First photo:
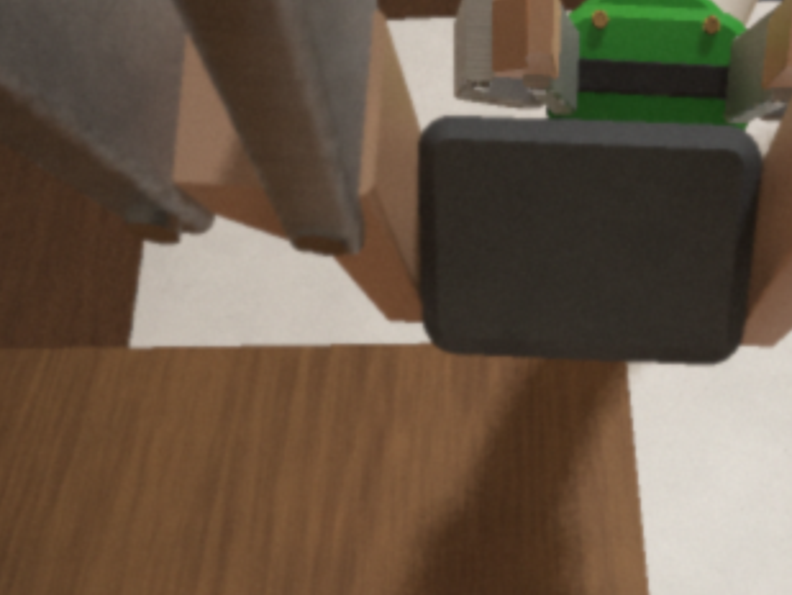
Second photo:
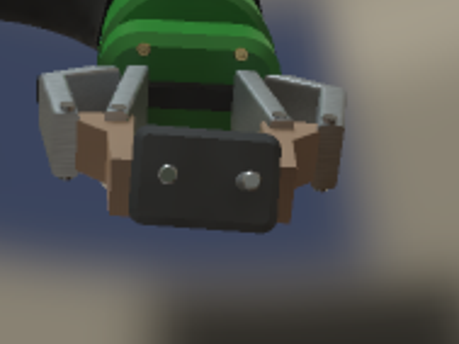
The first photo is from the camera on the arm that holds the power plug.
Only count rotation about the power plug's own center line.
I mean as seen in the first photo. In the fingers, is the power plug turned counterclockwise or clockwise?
counterclockwise
